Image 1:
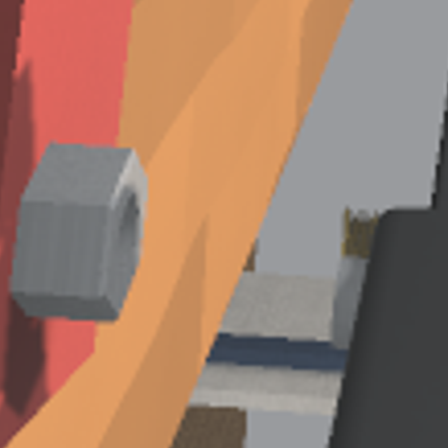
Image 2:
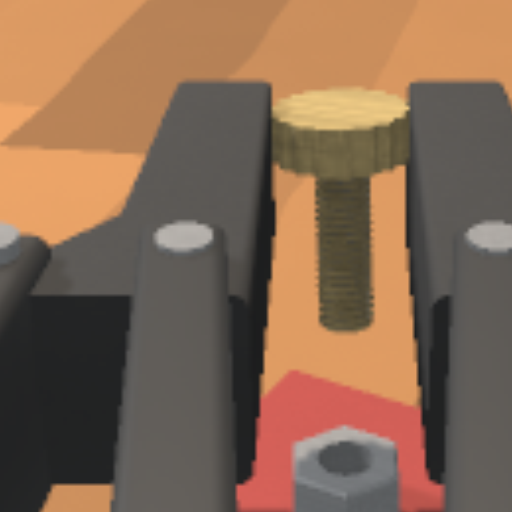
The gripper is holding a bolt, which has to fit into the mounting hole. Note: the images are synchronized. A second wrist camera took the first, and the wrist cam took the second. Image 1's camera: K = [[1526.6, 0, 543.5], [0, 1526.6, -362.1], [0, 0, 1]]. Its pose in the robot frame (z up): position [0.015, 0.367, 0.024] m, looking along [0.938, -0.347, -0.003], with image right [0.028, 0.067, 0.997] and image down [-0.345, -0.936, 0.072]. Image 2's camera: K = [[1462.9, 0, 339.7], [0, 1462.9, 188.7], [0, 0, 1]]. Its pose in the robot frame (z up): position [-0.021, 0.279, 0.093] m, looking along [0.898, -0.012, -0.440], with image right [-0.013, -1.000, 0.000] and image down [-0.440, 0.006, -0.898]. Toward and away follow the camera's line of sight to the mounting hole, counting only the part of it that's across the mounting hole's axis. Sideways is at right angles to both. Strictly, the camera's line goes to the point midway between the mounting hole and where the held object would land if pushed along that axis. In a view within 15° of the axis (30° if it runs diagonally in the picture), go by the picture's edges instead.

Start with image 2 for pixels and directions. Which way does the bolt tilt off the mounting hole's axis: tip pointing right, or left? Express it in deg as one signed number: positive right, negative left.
2
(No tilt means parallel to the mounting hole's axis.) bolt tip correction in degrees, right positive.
-2
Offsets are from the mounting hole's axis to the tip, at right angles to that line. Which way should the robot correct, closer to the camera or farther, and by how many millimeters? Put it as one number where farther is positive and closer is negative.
-0.7 mm
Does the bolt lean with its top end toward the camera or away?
away
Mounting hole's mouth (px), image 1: (127, 235)
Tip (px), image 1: (343, 245)
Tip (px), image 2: (346, 322)
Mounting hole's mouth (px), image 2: (345, 458)
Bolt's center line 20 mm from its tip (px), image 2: (341, 145)
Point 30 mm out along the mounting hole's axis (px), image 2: (346, 221)
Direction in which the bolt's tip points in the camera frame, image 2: [0.03, 0.94, 0.35]
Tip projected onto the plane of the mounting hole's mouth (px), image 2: (346, 454)
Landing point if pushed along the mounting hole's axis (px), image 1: (130, 229)
